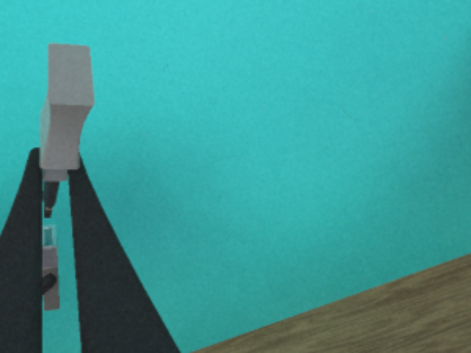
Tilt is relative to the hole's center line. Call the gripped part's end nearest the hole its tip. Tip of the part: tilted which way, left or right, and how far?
6° to the left
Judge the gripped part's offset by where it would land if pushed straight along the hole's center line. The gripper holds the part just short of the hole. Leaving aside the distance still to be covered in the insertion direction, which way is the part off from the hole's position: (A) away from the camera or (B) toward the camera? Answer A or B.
A
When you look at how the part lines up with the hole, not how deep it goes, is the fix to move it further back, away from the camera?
No
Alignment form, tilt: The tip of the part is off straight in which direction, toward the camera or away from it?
The tip is off straight by 17° away from the camera.
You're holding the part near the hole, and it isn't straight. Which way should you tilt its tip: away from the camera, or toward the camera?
toward
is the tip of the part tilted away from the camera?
yes
